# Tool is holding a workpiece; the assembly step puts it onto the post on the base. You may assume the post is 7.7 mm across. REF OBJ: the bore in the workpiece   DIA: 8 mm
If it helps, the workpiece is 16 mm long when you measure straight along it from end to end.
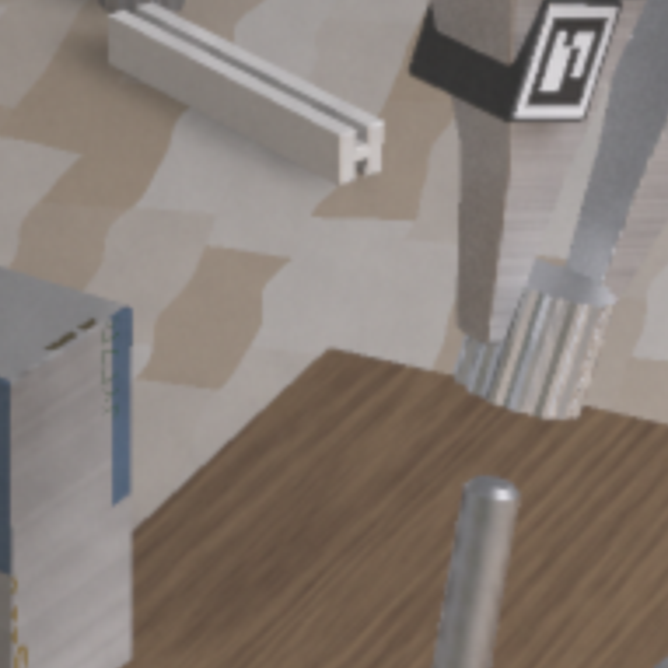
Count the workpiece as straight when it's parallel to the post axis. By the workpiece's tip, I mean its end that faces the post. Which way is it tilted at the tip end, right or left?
left
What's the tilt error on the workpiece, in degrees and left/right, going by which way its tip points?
8° left
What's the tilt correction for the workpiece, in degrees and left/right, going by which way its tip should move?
8° right
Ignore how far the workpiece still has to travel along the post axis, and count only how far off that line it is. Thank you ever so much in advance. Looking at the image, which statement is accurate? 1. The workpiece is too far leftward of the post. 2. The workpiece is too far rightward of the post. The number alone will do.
2
